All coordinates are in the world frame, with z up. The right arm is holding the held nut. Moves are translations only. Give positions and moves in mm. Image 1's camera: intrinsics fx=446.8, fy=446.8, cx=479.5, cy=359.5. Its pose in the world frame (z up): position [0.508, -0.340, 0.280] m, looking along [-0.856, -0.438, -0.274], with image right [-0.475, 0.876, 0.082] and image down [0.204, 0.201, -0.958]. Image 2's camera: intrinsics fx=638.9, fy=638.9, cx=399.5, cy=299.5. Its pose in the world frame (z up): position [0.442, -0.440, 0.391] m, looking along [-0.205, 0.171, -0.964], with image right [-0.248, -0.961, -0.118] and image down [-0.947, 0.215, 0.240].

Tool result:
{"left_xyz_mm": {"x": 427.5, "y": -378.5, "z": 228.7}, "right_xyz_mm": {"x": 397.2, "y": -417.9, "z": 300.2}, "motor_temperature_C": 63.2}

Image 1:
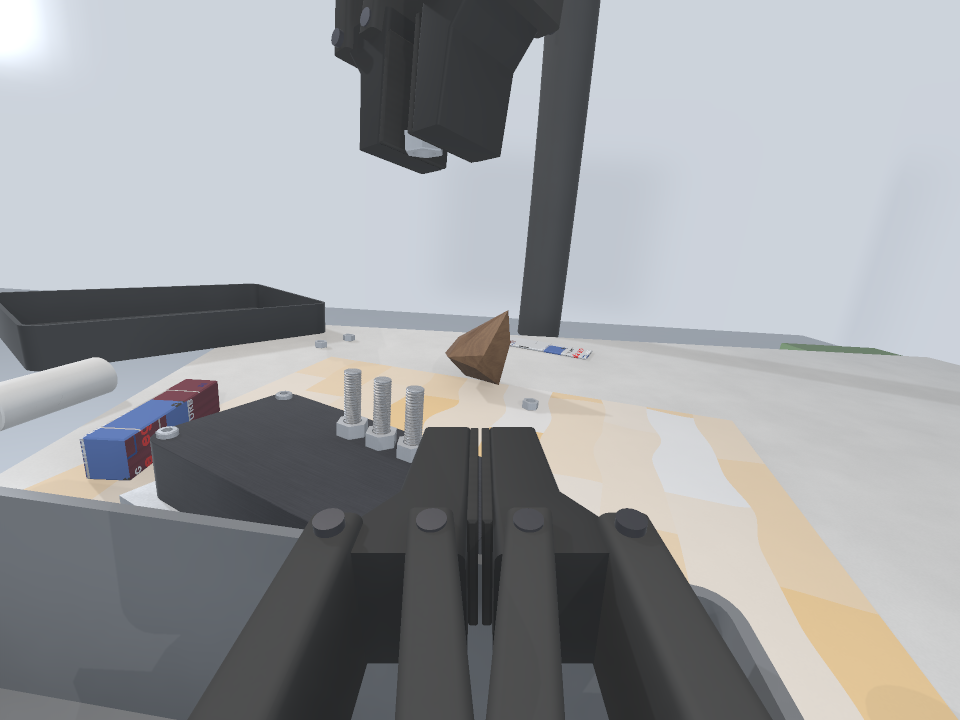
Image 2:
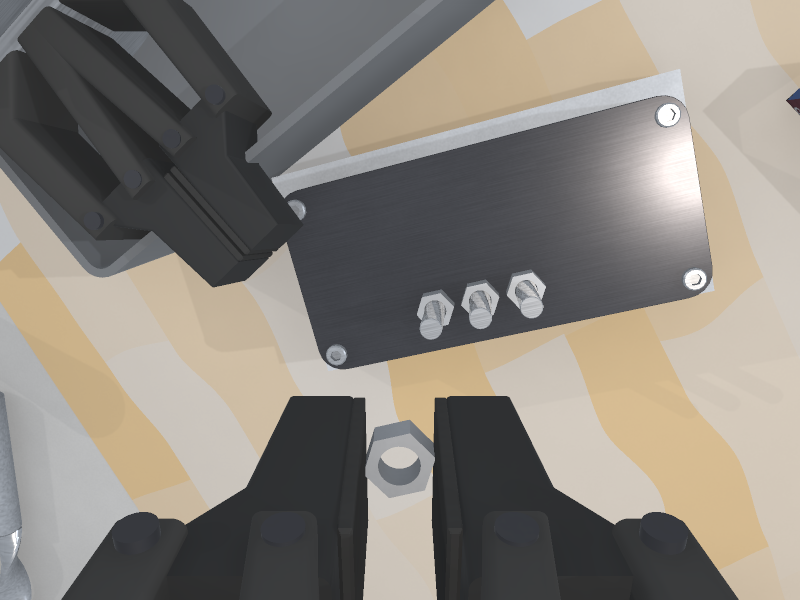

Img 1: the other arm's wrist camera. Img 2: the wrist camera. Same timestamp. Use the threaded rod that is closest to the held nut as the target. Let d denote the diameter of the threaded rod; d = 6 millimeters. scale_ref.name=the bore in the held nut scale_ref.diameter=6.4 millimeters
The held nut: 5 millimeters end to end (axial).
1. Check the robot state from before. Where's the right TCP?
{"x": 397.2, "y": -417.9, "z": 300.2}
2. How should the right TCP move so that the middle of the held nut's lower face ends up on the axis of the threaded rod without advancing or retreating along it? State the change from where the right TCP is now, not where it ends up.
{"x": -0.6, "y": 0.2, "z": 0.0}
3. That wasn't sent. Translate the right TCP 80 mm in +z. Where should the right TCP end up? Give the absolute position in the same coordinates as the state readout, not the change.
{"x": 397.2, "y": -417.9, "z": 380.2}
